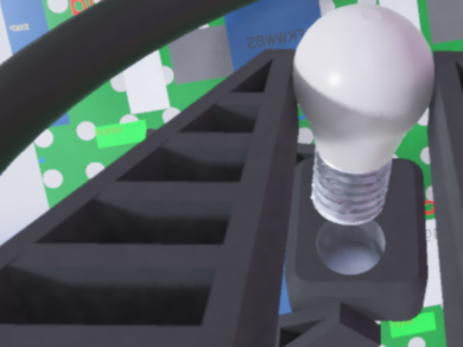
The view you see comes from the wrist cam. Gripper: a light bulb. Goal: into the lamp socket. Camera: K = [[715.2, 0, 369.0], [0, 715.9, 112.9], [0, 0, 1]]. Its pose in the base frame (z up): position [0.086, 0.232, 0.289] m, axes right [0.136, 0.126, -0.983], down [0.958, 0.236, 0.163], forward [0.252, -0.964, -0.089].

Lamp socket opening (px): (350, 242)
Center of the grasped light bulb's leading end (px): (348, 198)
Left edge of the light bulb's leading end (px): (312, 197)
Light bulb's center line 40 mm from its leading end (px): (371, 17)
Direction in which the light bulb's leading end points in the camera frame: [-0.11, 0.77, 0.63]
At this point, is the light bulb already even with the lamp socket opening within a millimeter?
No
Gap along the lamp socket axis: 28.5 mm
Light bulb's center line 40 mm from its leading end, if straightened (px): (345, 54)
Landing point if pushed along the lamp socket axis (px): (349, 266)
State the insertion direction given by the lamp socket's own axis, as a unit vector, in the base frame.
[0.79, -0.62, 0.04]
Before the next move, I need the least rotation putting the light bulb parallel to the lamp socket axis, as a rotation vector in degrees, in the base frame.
[5, 6, -11]
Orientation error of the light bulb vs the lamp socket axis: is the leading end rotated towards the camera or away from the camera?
Towards
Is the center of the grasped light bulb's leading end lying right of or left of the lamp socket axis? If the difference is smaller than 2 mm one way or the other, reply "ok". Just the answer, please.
ok
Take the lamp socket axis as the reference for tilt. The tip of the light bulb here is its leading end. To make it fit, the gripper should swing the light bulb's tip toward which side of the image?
Right
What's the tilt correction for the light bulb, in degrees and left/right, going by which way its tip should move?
6° right
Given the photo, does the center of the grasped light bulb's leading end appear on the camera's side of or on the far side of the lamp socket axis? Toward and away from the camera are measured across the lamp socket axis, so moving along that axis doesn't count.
Camera's side
